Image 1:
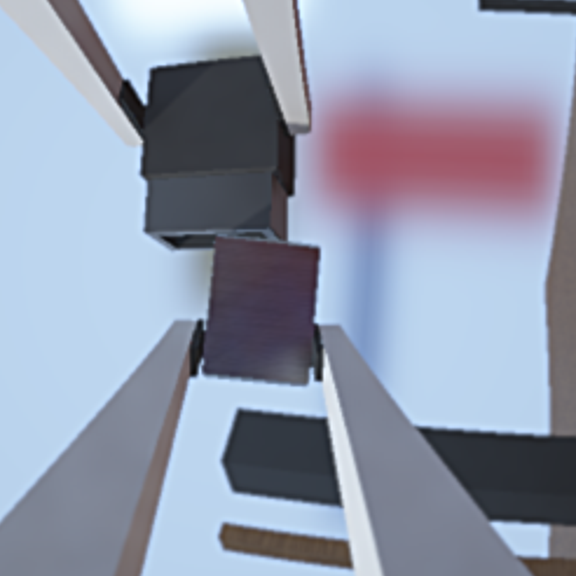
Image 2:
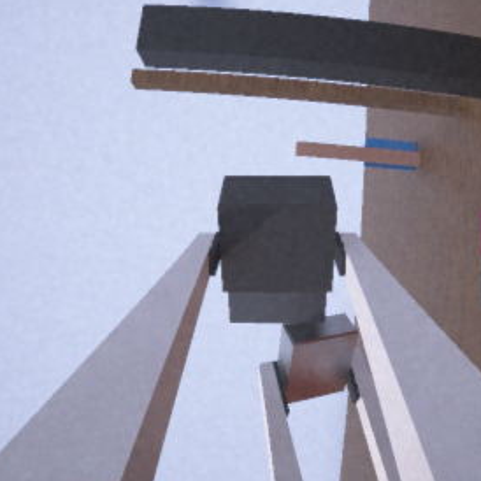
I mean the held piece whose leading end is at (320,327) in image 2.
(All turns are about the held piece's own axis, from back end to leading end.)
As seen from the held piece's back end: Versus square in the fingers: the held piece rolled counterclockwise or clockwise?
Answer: clockwise
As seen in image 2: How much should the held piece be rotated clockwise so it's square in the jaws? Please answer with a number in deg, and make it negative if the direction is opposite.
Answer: 5
